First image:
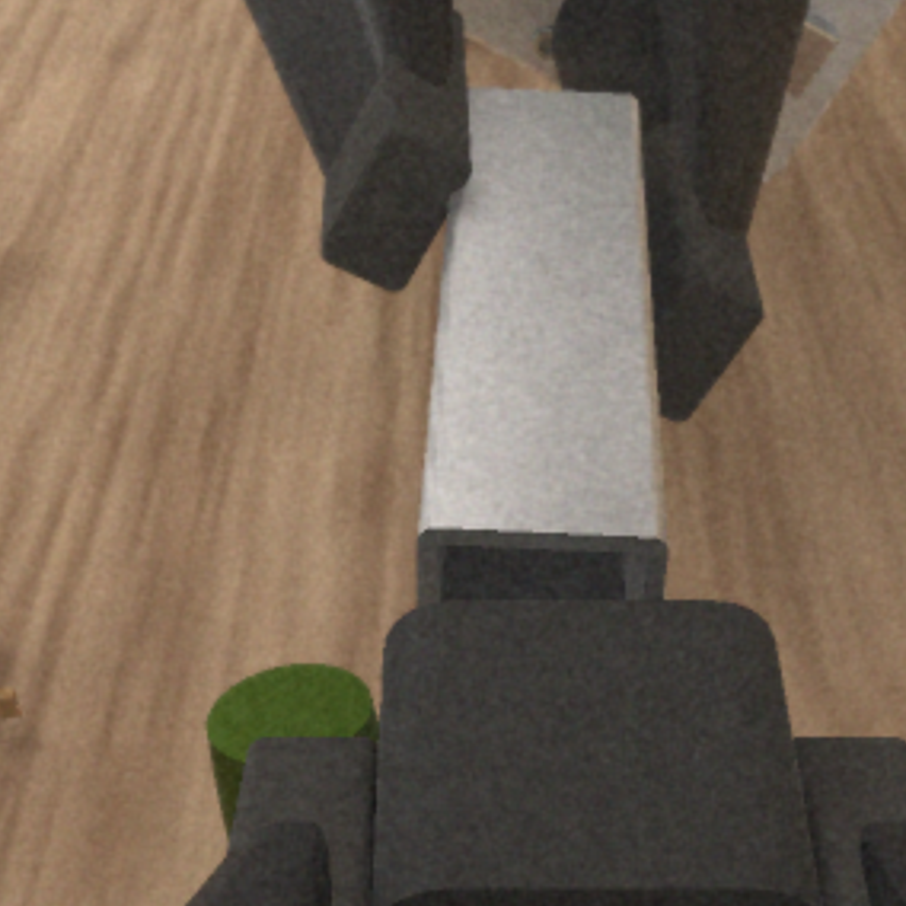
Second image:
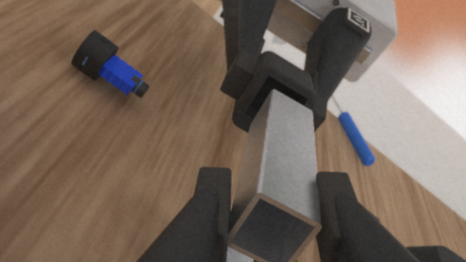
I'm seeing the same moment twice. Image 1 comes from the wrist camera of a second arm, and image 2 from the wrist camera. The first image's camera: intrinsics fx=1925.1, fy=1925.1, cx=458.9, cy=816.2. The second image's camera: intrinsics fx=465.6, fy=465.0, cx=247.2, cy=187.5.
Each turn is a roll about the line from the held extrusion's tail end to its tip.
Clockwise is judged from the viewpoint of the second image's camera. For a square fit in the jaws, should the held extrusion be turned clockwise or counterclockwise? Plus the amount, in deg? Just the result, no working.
Counterclockwise, 26.8°

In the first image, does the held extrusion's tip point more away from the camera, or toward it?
Toward

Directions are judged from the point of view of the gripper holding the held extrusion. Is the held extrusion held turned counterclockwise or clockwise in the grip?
Clockwise

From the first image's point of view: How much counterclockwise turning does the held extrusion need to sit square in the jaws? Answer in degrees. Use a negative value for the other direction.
-26.8

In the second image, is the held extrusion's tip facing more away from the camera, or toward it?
Away
